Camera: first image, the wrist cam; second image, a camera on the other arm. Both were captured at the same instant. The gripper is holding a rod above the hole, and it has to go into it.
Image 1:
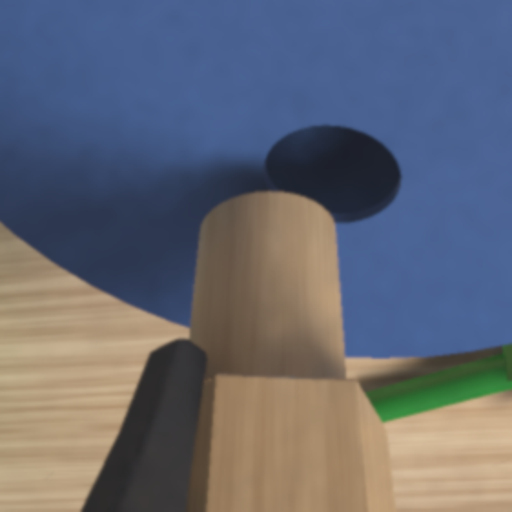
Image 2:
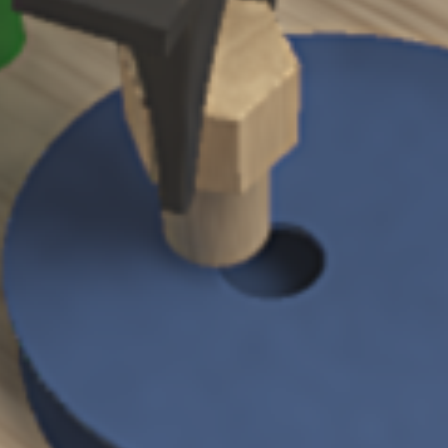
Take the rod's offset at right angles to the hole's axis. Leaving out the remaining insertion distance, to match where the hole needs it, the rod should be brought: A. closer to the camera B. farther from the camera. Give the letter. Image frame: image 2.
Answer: A
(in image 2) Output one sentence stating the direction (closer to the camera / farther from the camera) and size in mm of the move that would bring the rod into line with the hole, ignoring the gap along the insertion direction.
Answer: Move it 5.0 mm closer to the camera.
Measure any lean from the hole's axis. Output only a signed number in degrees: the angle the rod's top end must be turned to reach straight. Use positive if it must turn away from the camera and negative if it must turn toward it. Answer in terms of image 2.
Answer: 9
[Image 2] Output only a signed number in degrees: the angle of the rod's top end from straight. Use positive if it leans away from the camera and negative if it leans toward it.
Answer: -9
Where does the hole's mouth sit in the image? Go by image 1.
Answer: (332, 177)
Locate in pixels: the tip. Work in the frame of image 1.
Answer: (268, 234)
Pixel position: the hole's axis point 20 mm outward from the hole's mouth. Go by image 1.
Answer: (320, 270)
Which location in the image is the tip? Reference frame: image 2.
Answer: (216, 223)
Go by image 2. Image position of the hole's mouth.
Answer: (271, 259)
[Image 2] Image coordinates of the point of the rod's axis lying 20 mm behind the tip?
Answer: (213, 167)
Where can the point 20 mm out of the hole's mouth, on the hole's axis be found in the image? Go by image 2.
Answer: (270, 195)
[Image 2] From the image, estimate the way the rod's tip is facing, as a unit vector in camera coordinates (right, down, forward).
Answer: [-0.03, 0.56, 0.83]
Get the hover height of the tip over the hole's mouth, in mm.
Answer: 7.3
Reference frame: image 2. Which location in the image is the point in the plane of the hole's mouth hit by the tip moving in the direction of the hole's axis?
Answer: (217, 245)
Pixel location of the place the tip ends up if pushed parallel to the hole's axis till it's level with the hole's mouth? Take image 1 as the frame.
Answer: (274, 203)
